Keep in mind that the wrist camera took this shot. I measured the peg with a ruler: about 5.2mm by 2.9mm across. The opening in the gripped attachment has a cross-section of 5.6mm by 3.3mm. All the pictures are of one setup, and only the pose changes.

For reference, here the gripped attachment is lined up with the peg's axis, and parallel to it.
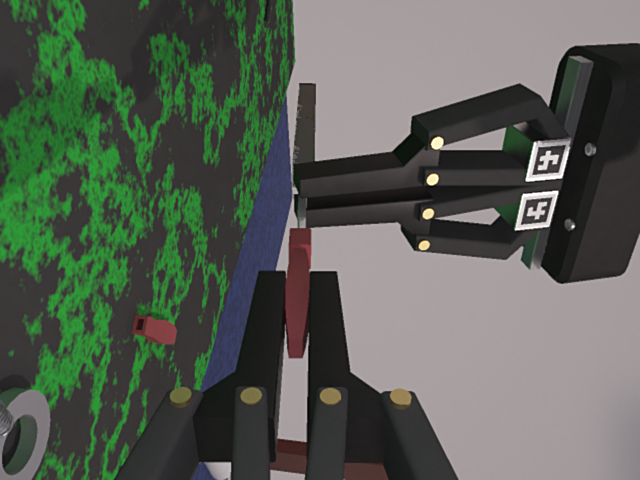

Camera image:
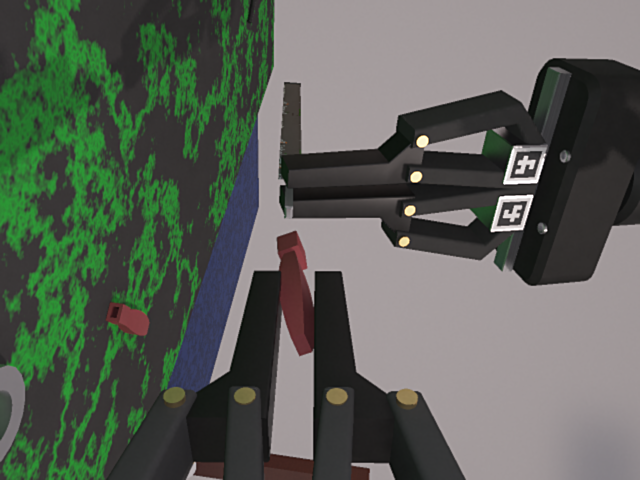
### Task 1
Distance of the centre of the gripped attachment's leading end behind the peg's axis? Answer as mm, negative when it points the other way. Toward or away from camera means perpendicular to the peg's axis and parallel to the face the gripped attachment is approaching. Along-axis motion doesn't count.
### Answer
3.6
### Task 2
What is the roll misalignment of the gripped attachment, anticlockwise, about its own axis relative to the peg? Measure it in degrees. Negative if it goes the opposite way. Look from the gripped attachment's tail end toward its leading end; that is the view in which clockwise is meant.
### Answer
23
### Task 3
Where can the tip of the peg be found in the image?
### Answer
(288, 213)
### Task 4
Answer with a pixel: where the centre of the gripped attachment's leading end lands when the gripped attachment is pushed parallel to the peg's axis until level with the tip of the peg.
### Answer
(291, 222)
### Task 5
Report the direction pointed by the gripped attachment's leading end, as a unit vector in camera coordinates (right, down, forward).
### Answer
[-0.10, -0.48, 0.87]
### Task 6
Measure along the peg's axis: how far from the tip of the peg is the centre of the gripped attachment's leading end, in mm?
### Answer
16.0 mm

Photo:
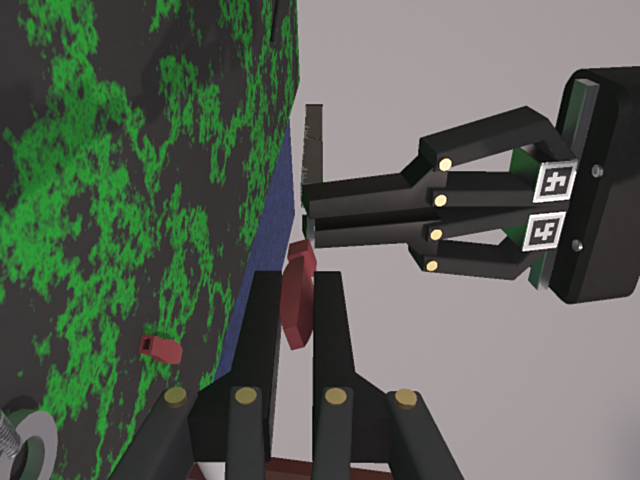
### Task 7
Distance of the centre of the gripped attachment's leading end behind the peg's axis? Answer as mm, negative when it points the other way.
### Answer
-1.5
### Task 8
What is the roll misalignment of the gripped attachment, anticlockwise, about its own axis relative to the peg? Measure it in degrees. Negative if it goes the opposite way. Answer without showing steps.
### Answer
18
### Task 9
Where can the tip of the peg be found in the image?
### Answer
(310, 245)
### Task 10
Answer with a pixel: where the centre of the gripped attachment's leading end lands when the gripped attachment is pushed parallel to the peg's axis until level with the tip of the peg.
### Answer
(303, 242)
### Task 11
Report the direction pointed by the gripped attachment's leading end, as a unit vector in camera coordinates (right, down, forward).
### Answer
[0.02, -0.39, 0.92]
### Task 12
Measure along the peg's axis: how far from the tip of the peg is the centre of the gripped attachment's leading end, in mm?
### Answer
7.4 mm

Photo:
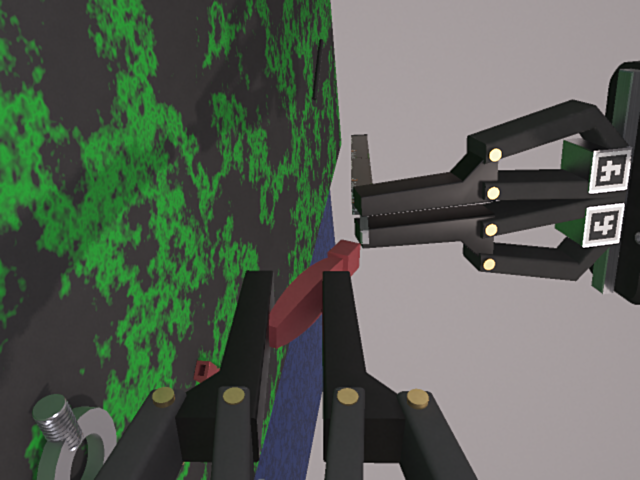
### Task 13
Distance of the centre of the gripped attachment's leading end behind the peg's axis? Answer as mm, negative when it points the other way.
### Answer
0.8
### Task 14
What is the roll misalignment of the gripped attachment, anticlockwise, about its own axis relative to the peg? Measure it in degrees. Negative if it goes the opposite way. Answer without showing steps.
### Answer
-6
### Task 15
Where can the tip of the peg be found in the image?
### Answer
(364, 238)
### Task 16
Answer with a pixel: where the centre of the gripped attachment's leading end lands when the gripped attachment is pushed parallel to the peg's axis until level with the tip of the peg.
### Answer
(350, 240)
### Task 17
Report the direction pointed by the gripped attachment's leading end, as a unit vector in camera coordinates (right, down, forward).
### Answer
[0.43, -0.39, 0.82]
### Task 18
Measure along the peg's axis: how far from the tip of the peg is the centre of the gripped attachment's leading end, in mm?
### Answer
11.7 mm
